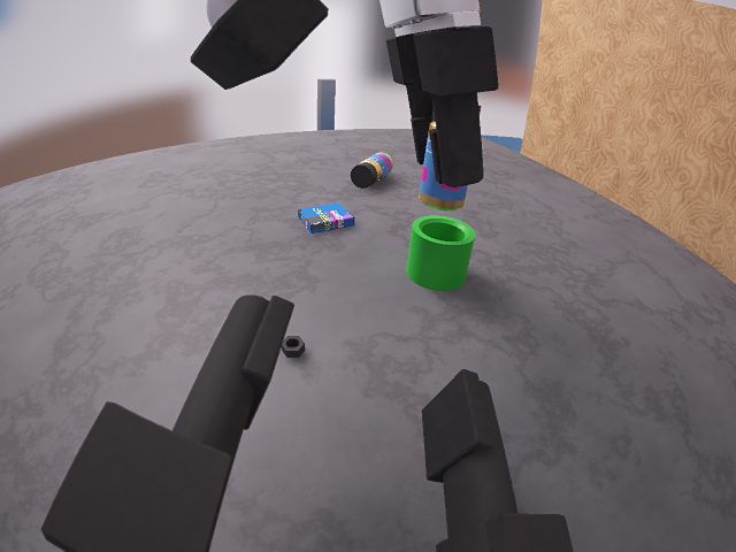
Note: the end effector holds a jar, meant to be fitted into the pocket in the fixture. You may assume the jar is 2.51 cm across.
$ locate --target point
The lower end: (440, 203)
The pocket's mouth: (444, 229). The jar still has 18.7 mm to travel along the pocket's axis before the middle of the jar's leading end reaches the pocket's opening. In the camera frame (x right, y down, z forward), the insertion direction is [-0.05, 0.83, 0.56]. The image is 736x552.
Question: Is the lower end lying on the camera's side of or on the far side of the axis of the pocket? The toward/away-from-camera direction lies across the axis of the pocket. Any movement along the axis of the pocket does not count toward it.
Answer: camera's side
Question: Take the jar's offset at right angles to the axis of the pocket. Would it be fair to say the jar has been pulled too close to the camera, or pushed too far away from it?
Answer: pulled
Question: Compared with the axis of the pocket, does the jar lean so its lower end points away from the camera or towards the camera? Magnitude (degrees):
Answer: towards, 3°
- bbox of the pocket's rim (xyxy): [422, 219, 465, 240]
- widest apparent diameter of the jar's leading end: 38 px
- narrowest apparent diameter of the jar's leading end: 12 px
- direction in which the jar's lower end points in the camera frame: [-0.09, 0.85, 0.52]
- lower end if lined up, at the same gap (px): (448, 200)
